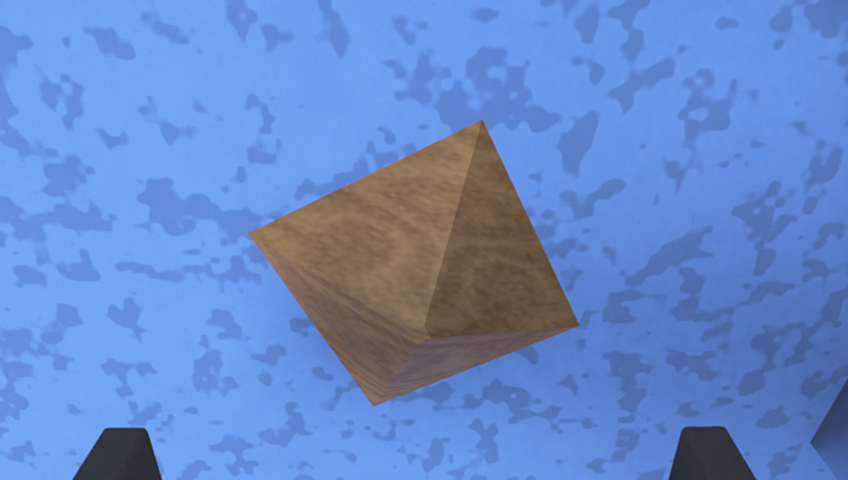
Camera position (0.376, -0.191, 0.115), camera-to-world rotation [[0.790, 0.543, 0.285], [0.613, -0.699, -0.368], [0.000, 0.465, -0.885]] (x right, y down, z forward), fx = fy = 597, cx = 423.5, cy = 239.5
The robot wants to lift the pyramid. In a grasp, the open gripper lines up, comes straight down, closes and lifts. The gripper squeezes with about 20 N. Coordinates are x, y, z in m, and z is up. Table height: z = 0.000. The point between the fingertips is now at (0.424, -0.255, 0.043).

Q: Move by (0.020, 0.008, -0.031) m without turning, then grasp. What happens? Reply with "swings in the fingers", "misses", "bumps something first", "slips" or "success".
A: slips

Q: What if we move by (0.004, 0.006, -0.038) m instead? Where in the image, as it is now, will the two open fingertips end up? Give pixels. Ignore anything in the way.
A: (254, 319) and (642, 318)

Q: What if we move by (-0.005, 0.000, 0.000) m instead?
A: (133, 448) and (652, 447)

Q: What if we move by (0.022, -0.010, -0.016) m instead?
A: (263, 470) and (676, 469)

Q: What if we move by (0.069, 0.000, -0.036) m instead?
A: (460, 466) and (799, 465)
